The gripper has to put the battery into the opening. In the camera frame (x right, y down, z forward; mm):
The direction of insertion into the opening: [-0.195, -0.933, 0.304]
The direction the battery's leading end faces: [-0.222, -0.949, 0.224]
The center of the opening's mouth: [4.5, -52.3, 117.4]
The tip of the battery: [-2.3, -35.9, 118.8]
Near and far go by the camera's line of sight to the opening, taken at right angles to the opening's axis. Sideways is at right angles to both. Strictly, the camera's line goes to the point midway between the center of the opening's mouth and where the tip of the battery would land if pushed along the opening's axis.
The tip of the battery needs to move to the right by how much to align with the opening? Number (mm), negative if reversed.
10.6

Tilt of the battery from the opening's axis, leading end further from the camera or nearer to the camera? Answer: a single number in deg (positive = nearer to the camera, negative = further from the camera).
5

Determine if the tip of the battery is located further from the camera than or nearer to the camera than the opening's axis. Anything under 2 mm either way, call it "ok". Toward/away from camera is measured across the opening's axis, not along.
further

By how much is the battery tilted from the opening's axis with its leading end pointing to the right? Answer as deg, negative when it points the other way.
-1
